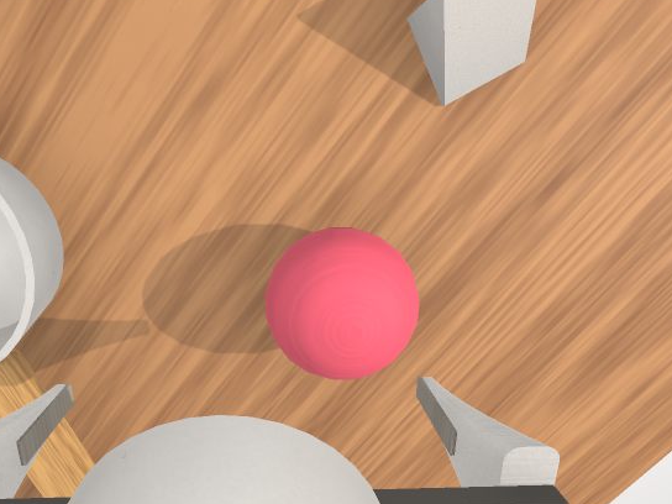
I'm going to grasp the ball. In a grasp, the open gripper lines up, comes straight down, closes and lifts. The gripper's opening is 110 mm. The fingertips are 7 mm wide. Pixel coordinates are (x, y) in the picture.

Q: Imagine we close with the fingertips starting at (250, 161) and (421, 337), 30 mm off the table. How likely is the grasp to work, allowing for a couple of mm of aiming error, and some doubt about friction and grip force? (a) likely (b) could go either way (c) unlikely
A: b
